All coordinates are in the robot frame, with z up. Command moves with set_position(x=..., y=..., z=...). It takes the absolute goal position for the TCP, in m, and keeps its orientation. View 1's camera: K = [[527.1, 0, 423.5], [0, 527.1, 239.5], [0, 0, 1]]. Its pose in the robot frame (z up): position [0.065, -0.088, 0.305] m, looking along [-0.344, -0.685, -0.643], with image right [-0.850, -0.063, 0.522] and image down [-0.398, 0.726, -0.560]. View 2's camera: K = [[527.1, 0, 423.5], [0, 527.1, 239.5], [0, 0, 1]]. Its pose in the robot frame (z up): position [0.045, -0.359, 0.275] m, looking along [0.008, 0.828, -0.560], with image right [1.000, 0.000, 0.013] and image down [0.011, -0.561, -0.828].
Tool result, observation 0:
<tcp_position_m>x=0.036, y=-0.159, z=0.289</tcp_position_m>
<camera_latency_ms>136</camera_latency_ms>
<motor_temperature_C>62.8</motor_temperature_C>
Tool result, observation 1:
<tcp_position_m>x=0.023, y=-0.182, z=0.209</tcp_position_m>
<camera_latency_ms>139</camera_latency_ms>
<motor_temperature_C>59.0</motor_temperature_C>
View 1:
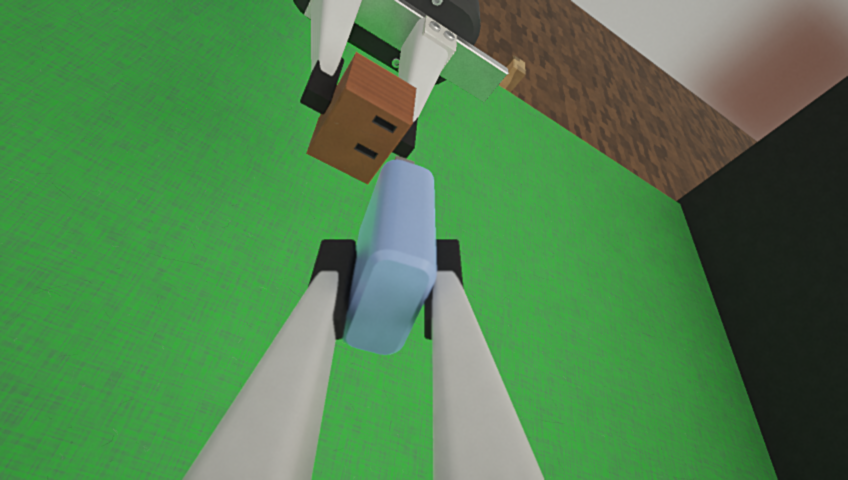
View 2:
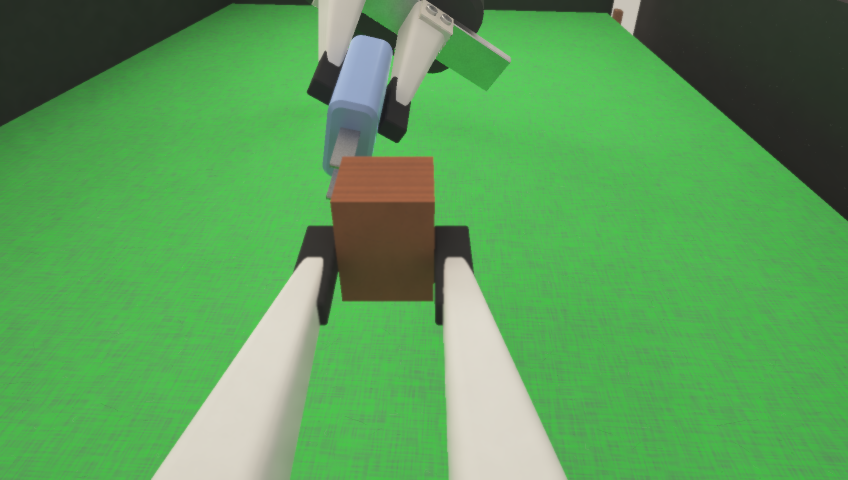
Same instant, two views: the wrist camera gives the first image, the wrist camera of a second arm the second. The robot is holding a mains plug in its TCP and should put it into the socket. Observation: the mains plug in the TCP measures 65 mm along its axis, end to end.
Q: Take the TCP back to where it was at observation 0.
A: set_position(x=0.036, y=-0.159, z=0.289)
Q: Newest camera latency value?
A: 139 ms
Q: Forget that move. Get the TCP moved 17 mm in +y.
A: set_position(x=0.023, y=-0.165, z=0.209)
